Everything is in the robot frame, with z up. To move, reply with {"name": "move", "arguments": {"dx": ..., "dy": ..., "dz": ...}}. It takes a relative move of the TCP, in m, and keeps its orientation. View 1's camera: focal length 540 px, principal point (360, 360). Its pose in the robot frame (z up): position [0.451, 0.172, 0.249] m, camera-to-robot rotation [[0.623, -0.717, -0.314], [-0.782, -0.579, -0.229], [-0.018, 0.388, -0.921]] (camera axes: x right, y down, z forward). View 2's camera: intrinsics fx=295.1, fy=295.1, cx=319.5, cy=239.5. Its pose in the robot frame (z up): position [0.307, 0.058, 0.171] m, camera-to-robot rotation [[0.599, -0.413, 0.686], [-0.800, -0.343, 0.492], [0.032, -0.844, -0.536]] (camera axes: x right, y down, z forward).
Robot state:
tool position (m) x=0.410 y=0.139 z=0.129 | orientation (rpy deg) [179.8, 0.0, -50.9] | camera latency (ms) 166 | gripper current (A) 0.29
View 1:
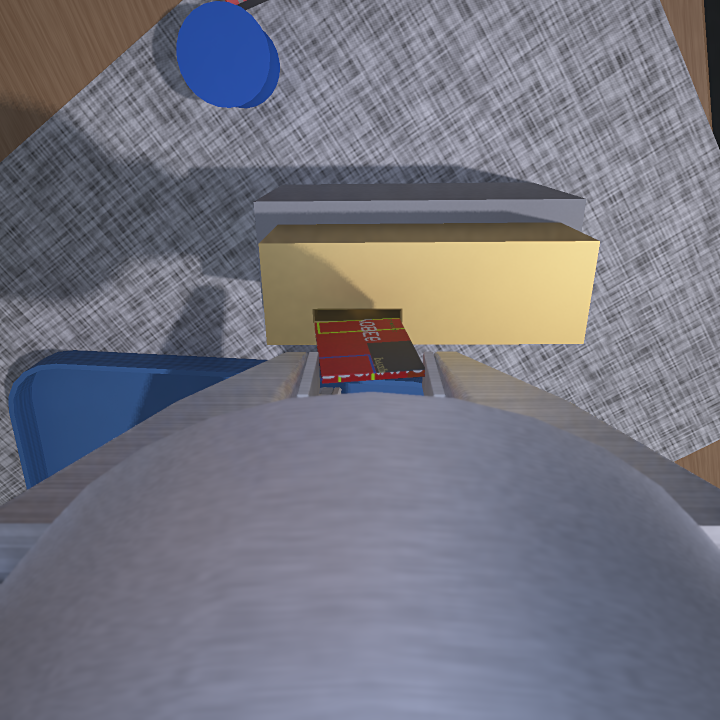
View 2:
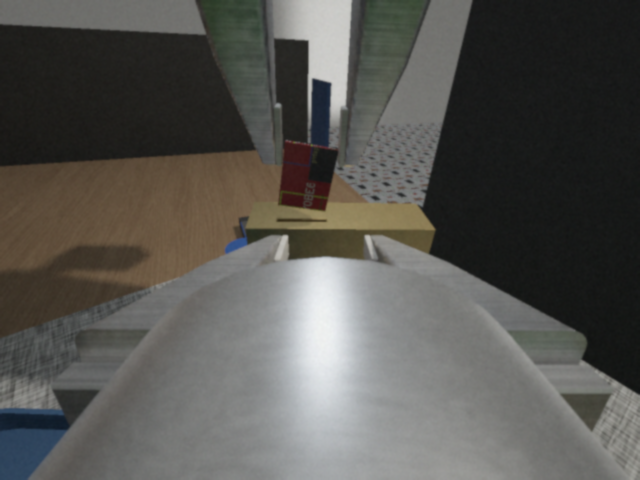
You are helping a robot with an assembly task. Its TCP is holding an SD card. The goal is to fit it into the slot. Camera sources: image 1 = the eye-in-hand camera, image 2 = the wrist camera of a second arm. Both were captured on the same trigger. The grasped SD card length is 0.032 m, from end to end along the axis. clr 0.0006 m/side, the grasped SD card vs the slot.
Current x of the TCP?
0.410 m
